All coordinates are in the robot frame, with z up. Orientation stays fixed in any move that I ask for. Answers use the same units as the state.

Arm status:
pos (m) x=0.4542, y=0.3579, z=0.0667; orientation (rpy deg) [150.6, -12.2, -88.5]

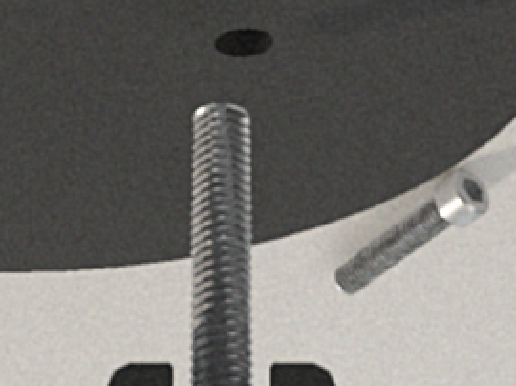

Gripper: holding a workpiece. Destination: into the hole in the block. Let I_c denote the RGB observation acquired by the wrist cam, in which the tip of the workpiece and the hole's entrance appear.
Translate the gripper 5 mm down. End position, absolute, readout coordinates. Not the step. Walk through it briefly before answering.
Now at x=0.4542, y=0.3579, z=0.0667
Move by x=0.0000, y=0.0000, z=-0.0050
x: 0.4542 + 0.0000 = 0.4542
y: 0.3579 + 0.0000 = 0.3579
z: 0.0667 - 0.0050 = 0.0617
So: x=0.4542, y=0.3579, z=0.0617

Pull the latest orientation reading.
[150.6, -12.2, -88.5]
